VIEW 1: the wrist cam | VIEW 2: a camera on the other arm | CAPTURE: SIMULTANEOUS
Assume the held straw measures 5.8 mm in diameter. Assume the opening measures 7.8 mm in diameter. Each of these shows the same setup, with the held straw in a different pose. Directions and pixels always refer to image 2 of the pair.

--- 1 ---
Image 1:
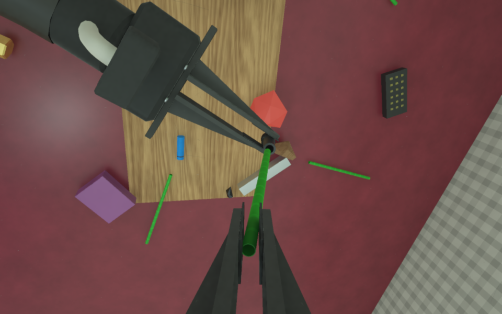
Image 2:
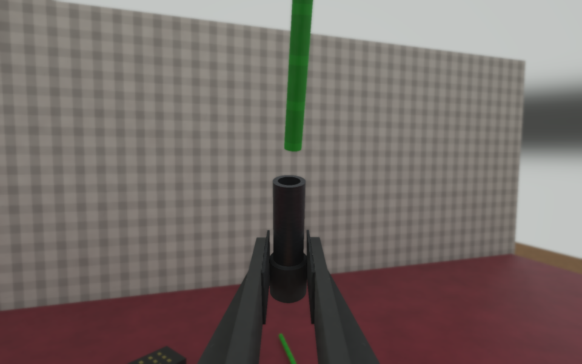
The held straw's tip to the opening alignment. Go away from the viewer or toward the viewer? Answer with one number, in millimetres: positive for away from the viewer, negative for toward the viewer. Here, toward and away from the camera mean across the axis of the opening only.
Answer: 2
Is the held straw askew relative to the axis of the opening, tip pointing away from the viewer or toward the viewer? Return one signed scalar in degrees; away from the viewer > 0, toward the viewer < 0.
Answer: 4
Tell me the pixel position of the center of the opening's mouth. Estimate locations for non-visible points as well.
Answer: (289, 180)
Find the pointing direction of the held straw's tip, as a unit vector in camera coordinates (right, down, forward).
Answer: [-0.06, 0.90, 0.44]

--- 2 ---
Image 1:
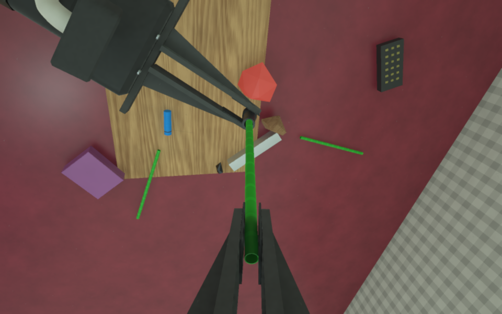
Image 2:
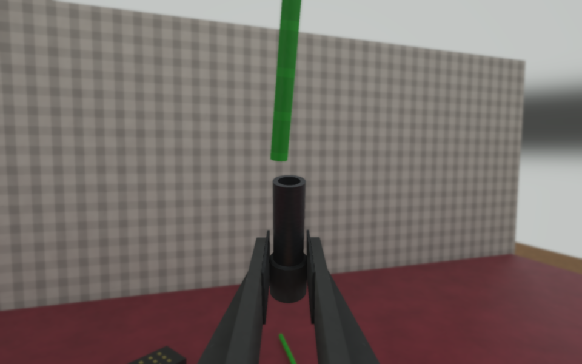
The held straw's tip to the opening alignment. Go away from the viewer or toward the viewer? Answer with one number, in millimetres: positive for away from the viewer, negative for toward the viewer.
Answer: 1
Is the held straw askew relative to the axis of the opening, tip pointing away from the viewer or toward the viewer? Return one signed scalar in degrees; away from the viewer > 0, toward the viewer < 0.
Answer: -5
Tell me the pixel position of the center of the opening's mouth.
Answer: (289, 180)
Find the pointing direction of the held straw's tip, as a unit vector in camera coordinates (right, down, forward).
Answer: [-0.09, 0.95, 0.30]

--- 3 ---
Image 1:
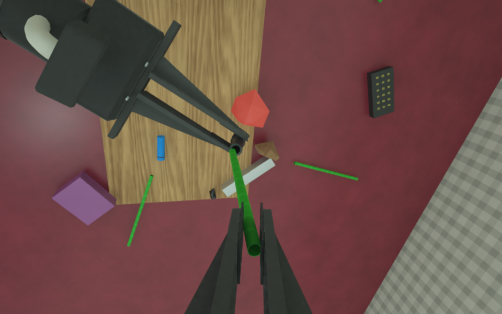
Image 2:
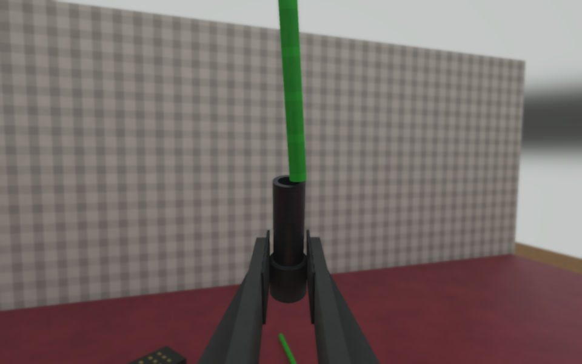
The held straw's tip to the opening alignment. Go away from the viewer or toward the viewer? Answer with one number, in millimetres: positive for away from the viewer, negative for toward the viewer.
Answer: 1
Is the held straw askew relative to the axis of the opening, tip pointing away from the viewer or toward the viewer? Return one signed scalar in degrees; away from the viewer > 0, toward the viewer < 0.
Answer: -6
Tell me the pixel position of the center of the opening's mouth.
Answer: (289, 180)
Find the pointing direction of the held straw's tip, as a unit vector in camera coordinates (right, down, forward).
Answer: [0.06, 0.96, 0.28]

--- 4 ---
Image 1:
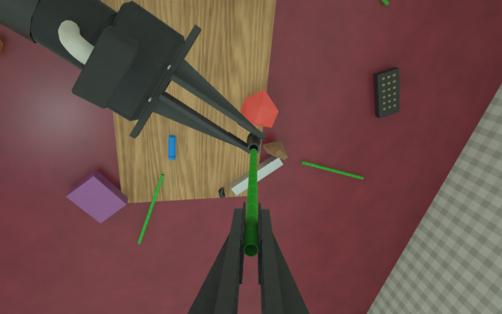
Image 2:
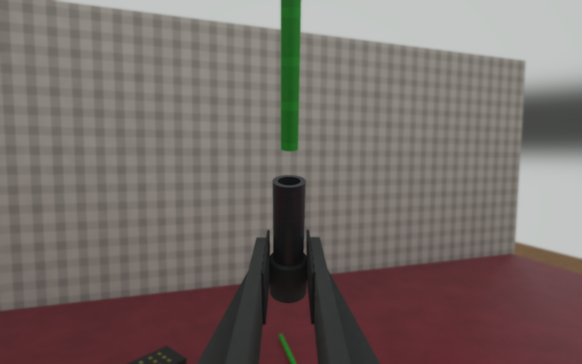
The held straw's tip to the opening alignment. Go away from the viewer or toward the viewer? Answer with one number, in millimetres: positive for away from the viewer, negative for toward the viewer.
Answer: 0
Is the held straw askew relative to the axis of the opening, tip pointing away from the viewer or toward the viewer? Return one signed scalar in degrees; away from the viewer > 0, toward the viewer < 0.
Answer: 0
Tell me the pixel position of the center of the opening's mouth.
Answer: (289, 180)
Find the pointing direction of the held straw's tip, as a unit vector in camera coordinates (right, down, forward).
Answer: [-0.01, 0.93, 0.38]

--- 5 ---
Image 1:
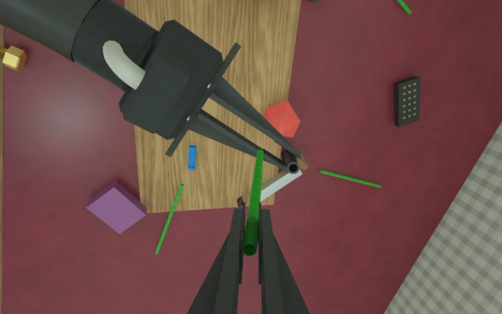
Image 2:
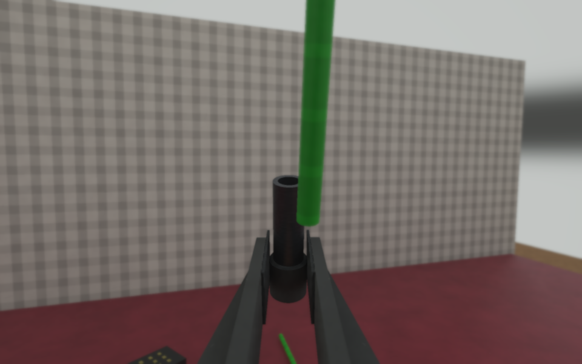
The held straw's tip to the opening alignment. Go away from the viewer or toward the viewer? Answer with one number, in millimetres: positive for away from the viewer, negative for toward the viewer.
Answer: 33
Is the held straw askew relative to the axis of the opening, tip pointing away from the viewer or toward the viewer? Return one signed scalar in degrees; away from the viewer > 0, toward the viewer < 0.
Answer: 2
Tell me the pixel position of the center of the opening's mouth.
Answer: (289, 180)
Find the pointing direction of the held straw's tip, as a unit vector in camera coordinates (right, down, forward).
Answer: [-0.03, 0.91, 0.41]

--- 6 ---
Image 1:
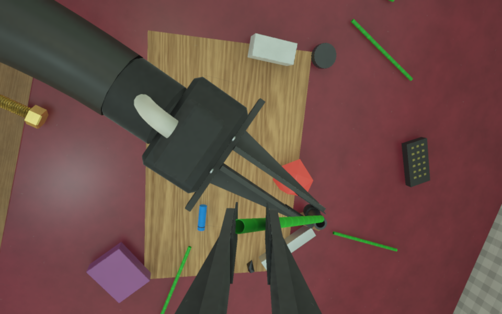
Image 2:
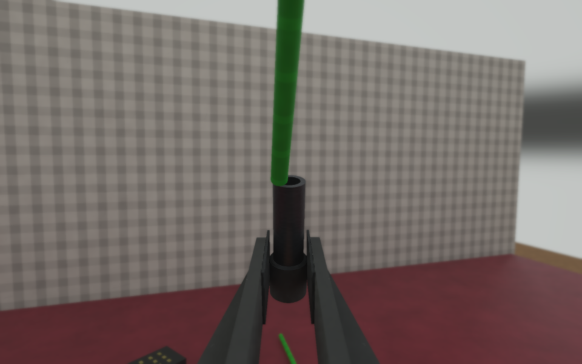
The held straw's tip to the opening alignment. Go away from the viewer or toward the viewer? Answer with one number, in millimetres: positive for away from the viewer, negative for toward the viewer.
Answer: 2
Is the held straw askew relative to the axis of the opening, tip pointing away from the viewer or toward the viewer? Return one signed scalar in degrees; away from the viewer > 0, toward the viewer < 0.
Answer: 27
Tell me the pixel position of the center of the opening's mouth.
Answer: (289, 180)
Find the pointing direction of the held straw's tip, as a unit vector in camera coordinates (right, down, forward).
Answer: [-0.07, 0.66, 0.75]
